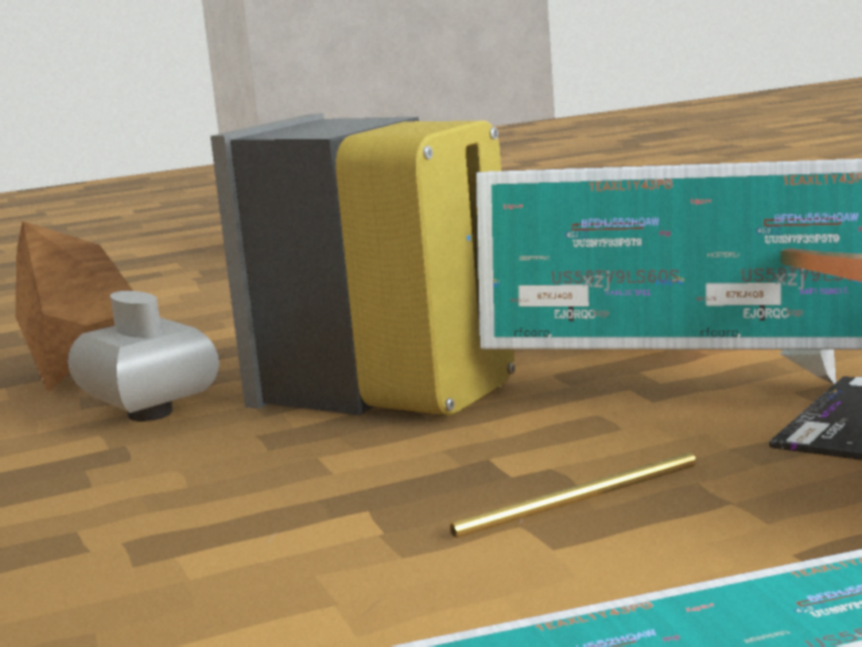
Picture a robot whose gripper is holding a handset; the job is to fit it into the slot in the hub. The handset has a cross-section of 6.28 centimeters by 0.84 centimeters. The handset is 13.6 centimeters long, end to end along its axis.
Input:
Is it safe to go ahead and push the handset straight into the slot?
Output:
No. Tilt the handset's tail end 3.3° toward the bottom of the picture and 16.9° toward the viewer, pivoting on its tip. Twist it 11.3° anticlockwise, as seen from its tail end. Move the handset 9.9 mm toward the top of the picture and 2.3 mm away from the viewer. Then guide it straight in.

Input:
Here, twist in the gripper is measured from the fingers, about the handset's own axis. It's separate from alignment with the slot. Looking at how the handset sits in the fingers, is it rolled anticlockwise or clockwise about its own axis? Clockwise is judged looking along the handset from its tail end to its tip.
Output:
clockwise
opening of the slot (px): x=479, y=233
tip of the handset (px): x=481, y=261
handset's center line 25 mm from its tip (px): x=550, y=259
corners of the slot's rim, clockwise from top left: x=465, y=146, x=479, y=142, x=492, y=315, x=479, y=322
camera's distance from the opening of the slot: 48.1 cm
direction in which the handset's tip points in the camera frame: [-0.96, 0.00, 0.27]
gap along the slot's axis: 2.8 mm
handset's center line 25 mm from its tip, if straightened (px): x=543, y=263
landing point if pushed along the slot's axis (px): x=474, y=260
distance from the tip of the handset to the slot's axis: 10.2 mm
